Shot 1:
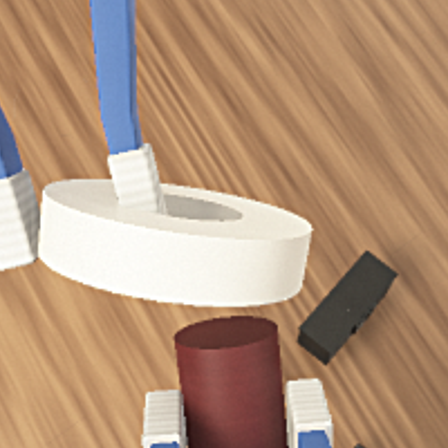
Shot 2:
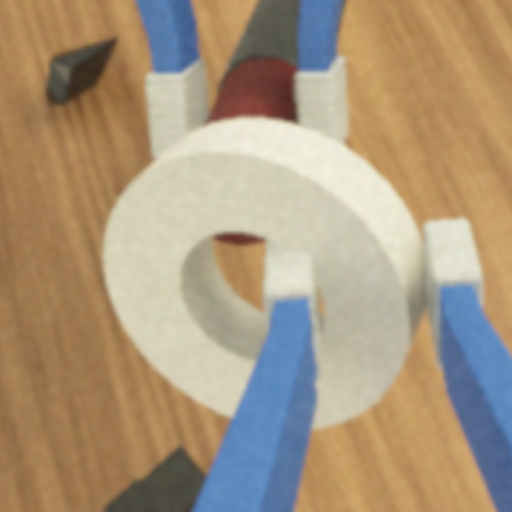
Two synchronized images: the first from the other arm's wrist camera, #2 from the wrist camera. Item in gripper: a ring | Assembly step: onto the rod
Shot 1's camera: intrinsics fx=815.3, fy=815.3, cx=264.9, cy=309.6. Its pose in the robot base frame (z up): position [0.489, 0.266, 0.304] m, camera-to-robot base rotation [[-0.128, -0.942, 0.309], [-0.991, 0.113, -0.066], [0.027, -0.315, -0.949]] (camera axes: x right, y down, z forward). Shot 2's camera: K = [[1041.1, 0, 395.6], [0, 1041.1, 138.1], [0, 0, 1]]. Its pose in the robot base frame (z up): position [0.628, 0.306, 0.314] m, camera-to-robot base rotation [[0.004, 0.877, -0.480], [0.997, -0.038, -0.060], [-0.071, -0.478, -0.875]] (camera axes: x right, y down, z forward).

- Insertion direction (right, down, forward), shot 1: [0.09, 0.96, 0.28]
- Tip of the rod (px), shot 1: (225, 331)
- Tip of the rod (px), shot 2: (237, 196)
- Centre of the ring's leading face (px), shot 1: (172, 265)
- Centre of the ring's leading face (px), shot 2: (279, 258)
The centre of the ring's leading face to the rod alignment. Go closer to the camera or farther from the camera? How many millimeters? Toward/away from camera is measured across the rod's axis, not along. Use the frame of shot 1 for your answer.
5.2 mm closer
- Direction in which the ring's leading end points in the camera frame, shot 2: [0.28, -0.43, 0.86]
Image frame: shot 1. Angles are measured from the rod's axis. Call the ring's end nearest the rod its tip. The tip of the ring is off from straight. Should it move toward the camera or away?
toward
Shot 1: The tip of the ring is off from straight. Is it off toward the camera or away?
away
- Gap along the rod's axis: 14.6 mm
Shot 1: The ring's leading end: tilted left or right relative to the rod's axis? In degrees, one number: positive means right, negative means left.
-14
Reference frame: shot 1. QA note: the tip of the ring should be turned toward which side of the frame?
Right
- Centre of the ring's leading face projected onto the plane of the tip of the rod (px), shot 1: (180, 329)
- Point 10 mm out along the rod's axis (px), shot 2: (227, 223)
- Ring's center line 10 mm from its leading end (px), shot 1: (178, 220)
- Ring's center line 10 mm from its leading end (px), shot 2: (258, 289)
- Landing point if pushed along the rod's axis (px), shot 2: (290, 217)
